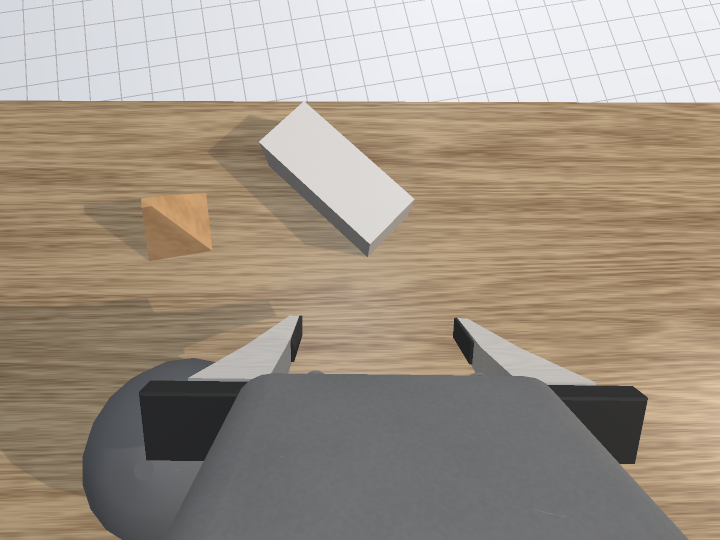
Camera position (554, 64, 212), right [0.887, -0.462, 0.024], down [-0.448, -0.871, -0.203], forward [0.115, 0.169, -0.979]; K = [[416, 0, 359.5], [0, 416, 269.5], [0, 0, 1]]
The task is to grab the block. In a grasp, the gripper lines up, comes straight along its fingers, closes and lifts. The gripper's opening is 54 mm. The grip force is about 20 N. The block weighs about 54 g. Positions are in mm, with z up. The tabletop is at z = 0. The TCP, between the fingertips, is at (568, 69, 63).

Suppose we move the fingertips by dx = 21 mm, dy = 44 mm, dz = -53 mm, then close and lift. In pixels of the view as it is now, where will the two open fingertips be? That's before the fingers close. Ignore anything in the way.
(314, 235) and (421, 237)

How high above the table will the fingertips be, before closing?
10 mm

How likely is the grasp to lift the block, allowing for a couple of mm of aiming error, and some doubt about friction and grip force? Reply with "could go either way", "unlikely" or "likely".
unlikely

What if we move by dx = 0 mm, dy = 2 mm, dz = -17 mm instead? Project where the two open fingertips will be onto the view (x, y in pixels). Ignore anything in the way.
(304, 322) and (440, 324)

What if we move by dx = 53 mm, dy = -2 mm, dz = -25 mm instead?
(421, 276) and (546, 278)

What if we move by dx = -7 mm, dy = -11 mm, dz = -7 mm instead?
(300, 362) and (447, 364)

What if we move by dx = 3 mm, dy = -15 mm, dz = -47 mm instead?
(333, 360) and (449, 361)

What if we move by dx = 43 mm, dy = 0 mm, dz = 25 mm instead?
(419, 254) and (592, 257)

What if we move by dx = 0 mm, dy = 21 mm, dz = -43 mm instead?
(292, 290) and (408, 292)

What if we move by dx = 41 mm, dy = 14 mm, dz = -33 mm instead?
(378, 260) and (496, 262)
